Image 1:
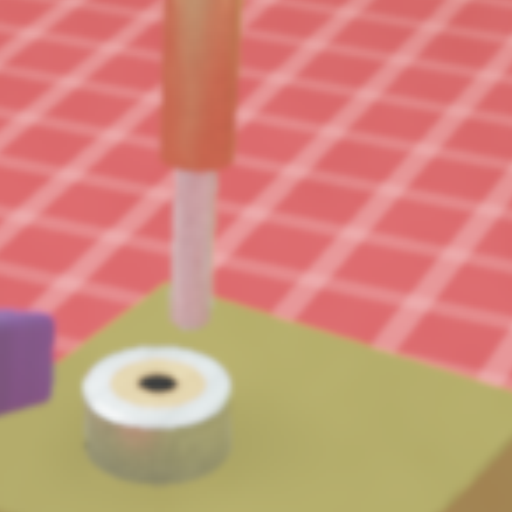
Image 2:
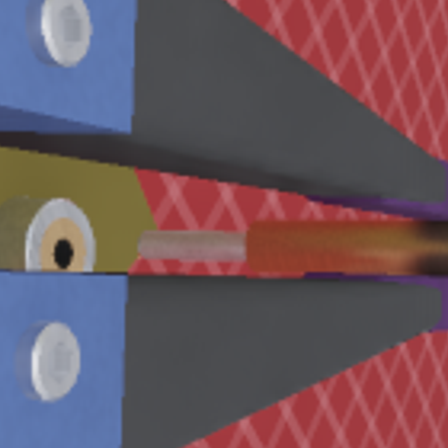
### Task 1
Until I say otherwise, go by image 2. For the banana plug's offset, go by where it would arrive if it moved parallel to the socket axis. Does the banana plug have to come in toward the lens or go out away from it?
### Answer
in
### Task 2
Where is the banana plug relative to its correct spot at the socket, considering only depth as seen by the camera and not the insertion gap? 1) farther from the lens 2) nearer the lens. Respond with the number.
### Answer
1
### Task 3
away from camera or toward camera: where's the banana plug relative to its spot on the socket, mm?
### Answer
away from camera, 5 mm
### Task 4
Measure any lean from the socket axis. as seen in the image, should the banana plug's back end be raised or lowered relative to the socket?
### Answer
it should be lowered.
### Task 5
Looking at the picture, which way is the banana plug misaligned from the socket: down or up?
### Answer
Up
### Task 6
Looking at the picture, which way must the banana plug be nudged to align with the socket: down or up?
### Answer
Down
